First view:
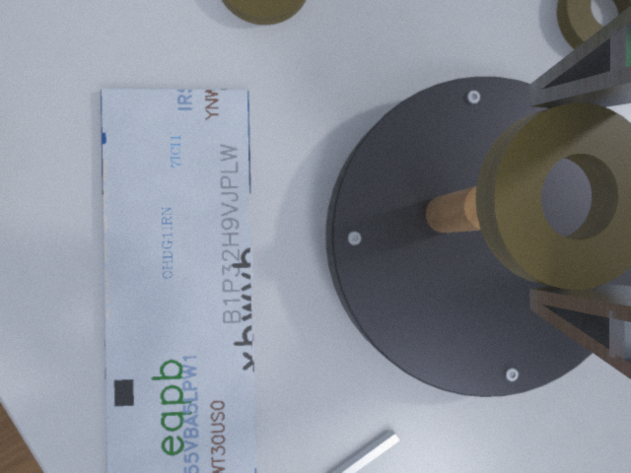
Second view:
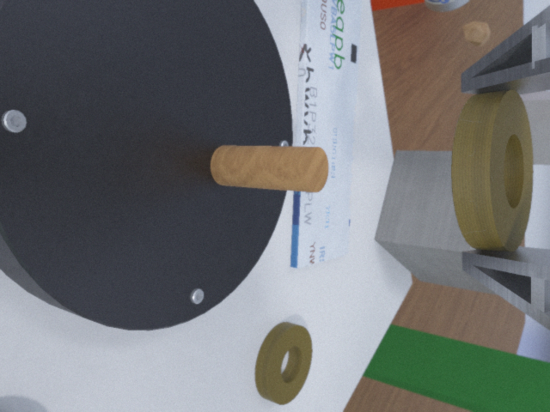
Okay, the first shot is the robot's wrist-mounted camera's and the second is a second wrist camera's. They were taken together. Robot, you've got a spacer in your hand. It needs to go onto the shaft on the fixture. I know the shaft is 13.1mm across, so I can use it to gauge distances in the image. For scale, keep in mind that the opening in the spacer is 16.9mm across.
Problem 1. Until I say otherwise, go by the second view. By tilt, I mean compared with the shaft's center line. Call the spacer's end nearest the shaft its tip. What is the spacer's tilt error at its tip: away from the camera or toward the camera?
The tip is off by 4.4° away from the camera.
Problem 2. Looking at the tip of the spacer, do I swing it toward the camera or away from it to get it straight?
Toward
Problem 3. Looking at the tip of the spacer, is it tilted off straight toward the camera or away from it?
Away
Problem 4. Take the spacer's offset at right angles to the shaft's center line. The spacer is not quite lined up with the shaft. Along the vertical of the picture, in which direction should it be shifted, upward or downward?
Downward
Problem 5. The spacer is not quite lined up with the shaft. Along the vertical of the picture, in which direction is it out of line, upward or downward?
Upward
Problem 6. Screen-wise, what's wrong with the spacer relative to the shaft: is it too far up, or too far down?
It's too far up on the screen.
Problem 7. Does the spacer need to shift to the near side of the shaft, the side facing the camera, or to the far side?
near
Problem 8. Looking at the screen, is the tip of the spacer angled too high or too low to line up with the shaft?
Too low
